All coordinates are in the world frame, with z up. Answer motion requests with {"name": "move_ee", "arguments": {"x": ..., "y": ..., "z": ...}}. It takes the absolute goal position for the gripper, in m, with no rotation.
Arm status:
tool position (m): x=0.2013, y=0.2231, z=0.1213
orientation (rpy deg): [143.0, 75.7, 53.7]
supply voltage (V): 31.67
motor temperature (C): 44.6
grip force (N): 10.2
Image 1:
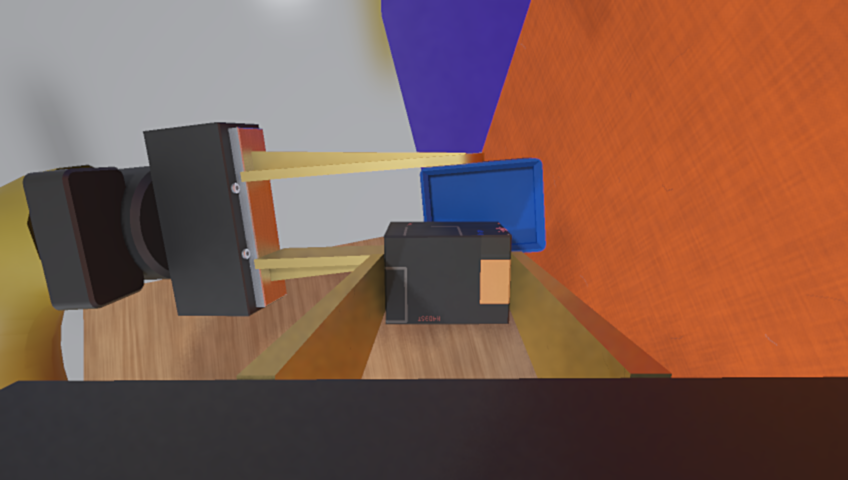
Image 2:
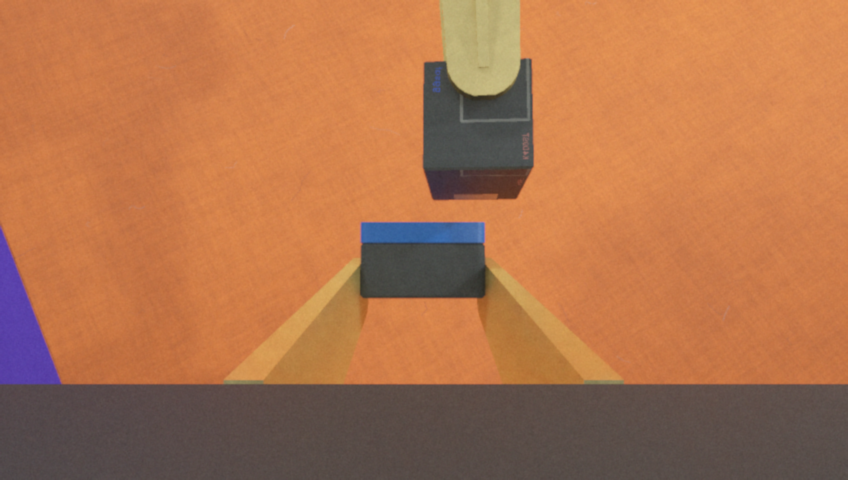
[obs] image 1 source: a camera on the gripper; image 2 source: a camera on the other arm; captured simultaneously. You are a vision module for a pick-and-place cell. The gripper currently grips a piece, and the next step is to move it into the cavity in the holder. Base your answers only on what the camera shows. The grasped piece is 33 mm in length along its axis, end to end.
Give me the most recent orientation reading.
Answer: [143.0, 75.7, 53.7]
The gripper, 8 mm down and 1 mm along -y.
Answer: {"name": "move_ee", "arguments": {"x": 0.2013, "y": 0.2221, "z": 0.1133}}
